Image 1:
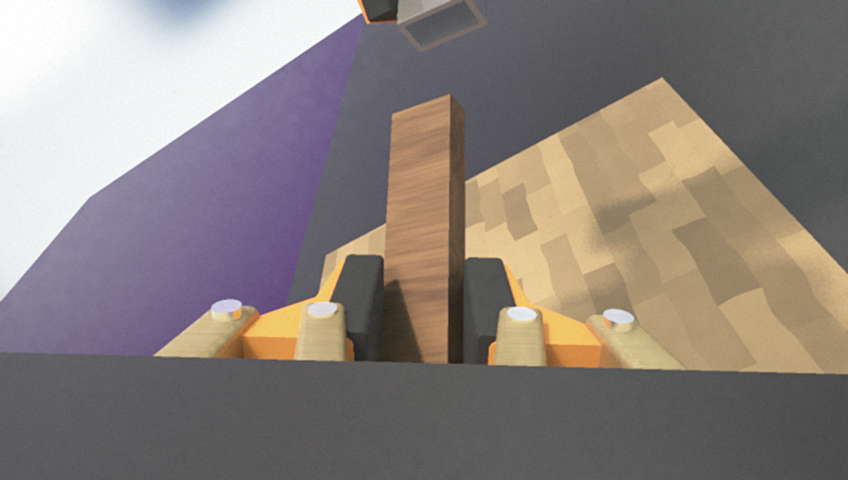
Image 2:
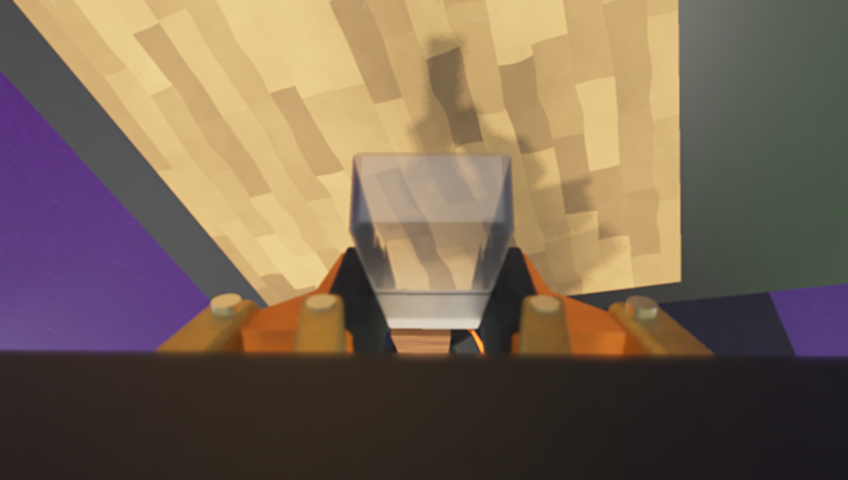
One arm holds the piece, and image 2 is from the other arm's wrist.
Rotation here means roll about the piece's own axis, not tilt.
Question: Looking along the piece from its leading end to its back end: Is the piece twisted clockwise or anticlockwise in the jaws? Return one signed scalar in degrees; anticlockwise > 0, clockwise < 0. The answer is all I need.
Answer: -32

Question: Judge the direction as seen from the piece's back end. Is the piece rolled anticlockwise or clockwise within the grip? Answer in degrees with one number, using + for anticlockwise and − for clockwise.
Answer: 32

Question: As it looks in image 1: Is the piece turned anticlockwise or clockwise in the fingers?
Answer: Anticlockwise

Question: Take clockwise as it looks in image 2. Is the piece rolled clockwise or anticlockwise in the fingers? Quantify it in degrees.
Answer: 32 degrees clockwise
